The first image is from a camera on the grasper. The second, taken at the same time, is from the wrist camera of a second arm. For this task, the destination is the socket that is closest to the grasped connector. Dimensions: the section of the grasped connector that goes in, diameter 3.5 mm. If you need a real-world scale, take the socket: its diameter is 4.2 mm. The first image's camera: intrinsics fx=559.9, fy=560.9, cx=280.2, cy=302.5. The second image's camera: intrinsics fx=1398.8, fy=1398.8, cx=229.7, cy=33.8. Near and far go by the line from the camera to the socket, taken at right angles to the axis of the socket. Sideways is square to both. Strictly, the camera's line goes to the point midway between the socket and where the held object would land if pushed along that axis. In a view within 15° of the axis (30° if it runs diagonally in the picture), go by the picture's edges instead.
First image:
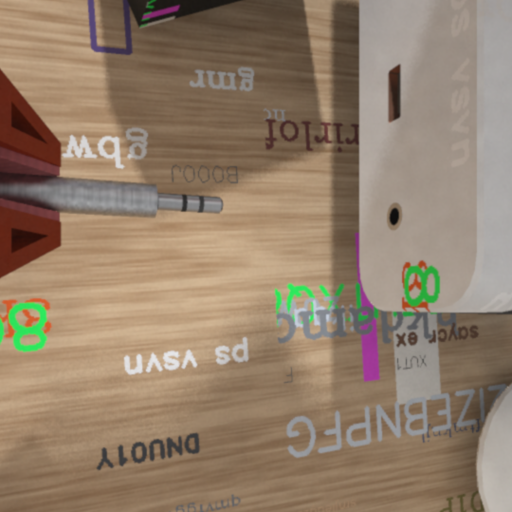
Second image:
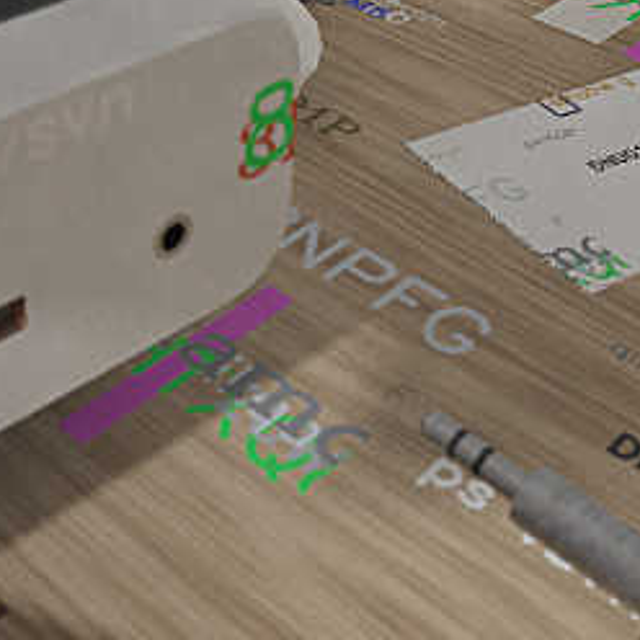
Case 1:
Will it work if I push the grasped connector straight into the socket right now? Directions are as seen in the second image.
Yes. It's lined up and straight, so slide it straight in.
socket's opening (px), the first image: [394, 216]
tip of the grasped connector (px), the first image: [221, 205]
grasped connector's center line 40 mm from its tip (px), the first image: [12, 191]
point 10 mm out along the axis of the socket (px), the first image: [358, 214]
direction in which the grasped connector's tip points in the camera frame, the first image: [0.92, 0.00, 0.38]
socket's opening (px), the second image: [173, 236]
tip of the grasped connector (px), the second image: [426, 421]
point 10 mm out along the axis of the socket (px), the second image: [224, 274]
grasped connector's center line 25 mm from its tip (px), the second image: [619, 559]
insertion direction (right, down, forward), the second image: [-0.68, -0.38, 0.63]
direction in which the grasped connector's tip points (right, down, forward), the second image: [-0.68, -0.38, 0.63]
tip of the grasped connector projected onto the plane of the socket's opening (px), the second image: [173, 237]
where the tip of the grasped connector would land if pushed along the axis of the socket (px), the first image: [393, 217]
